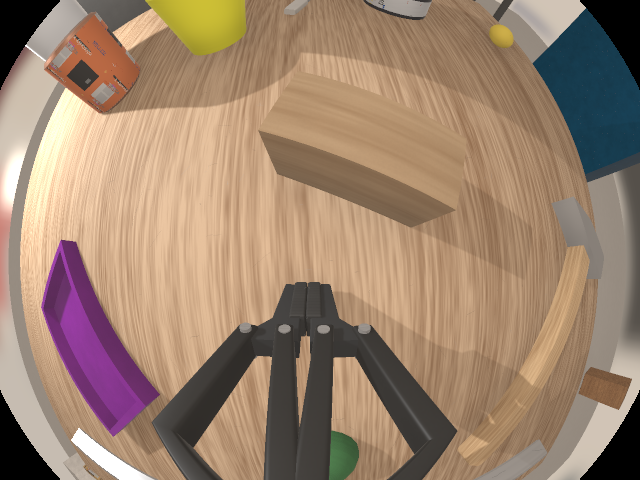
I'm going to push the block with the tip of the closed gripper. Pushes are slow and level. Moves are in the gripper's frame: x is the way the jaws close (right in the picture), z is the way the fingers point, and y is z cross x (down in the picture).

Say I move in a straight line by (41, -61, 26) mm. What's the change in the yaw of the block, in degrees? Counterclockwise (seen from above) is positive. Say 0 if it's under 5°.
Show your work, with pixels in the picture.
The push goes from (308, 291) to (377, 174).
In the picture, it goes mostly up.
The center of mass is at (363, 152). Projected to the push's height, it's at (357, 168).
The push's line passes right of the center of mass.
Pushing up, right of the center of mass, turns it counterclockwise.
Answer: 31
